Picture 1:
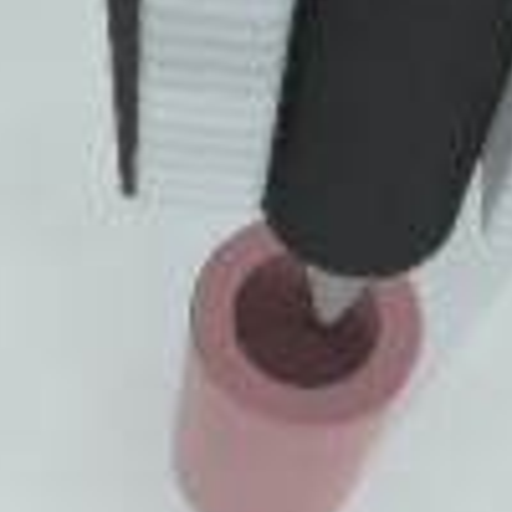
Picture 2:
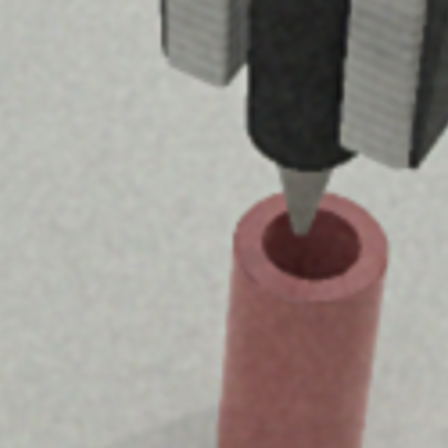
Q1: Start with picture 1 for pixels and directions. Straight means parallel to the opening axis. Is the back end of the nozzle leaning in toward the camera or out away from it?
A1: away
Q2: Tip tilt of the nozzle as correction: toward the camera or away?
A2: As correction, the tip should be tilted 5.1° away from the camera.
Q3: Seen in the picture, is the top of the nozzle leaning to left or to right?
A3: left
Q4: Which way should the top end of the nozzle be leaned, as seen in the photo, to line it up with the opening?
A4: Right
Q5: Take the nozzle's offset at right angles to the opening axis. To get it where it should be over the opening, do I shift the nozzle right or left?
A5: left
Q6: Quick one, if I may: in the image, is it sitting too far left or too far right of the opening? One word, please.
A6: right
